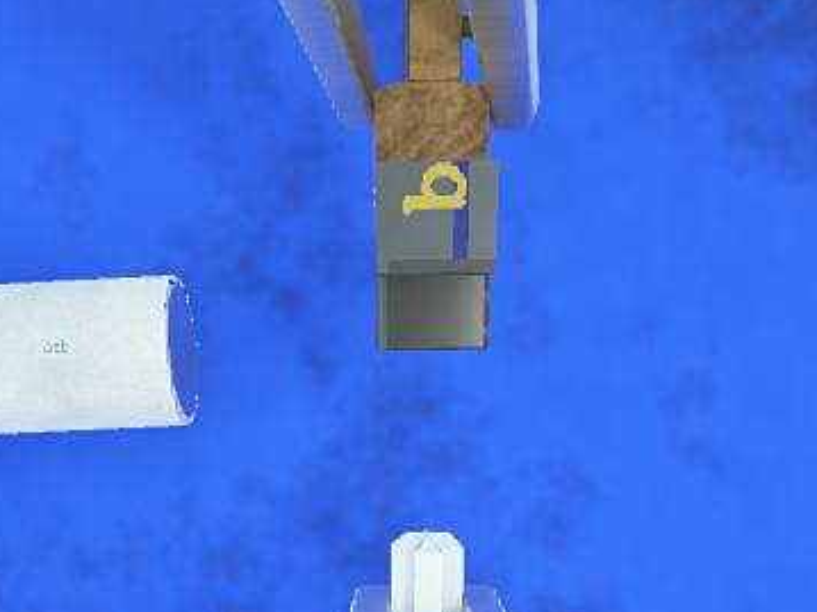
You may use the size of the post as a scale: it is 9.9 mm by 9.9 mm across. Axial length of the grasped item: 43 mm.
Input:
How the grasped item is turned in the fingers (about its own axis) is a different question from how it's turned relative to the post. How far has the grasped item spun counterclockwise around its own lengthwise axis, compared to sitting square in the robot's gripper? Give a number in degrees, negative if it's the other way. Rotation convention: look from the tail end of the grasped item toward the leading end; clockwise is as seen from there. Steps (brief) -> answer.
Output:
Across its leading end, its midline runs from (376, 350) to (483, 349)
Square in the fingers, that would run from (379, 350) to (482, 349)
So it's rolled about 20° counterclockwise
=> +20

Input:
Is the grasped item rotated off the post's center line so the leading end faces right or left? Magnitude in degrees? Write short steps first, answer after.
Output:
Leading end at (430, 349)
30 mm back along its center line: (431, 99)
If it were straight, that would be at (433, 99)
The difference has a component of 2.6 px left
At about 8.12 px/mm, that's 2.6 / 8.12 = 0.3 mm
Its tail end leans asin(0.3 / 30) = 1° that way, so its leading end points right
=> 1 deg right

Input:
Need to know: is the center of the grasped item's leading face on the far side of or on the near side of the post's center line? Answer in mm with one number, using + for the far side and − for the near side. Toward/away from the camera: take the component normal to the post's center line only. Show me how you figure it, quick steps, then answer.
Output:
Leading end at (430, 349), post at (427, 532)
Gap along the axis ≈ 24.9 mm
Pushed straight on, it lands at (427, 537)
Its miss has a component of 4.7 px to the near side
Scale that way ≈ 1.32 px/mm
Offset = 4.7 / 1.32 = 3.6 mm
=> -3.6

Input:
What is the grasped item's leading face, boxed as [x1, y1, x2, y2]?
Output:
[375, 349, 490, 350]
